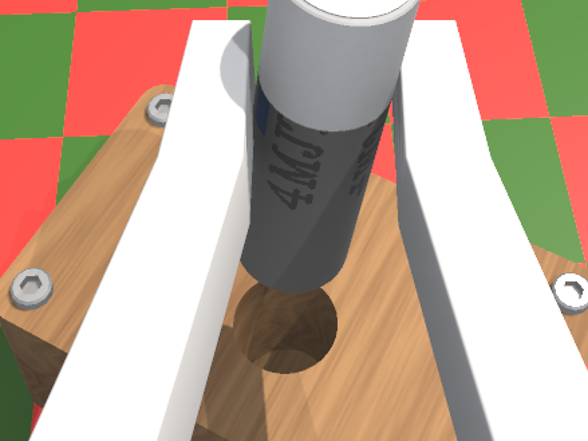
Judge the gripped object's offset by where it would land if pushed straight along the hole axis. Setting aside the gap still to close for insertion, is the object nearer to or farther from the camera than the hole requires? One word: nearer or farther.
nearer
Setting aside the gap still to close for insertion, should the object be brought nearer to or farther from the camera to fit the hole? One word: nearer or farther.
farther
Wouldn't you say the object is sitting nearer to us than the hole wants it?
Yes
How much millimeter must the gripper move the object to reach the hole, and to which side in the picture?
0.8 mm to the left
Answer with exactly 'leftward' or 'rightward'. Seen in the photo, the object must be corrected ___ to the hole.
leftward
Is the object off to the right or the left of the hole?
It's off to the right.
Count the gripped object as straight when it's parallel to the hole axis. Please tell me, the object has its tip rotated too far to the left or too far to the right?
Too far to the left.
